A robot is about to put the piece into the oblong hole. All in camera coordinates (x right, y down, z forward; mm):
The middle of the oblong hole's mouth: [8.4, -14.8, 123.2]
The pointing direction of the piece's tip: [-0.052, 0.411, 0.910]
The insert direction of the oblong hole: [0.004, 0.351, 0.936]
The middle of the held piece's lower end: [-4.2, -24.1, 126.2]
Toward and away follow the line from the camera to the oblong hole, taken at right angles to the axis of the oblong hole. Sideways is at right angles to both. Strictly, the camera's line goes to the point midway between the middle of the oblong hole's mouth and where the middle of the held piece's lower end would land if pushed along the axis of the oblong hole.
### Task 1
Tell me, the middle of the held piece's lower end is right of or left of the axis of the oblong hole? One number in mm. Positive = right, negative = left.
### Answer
-12.8
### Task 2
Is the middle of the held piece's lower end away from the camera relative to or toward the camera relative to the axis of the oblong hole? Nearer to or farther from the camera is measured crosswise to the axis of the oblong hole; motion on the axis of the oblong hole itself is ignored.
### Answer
away
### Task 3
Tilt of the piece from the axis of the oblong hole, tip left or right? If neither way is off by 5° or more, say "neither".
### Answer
neither
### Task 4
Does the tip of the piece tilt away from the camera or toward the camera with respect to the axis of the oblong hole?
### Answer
toward
